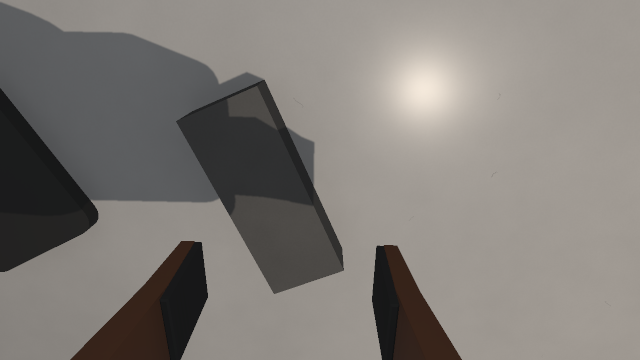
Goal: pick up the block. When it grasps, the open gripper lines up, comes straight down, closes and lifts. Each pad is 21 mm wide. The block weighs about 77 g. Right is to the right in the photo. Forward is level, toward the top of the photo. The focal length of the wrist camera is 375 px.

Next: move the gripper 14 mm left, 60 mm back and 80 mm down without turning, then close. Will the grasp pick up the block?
No.
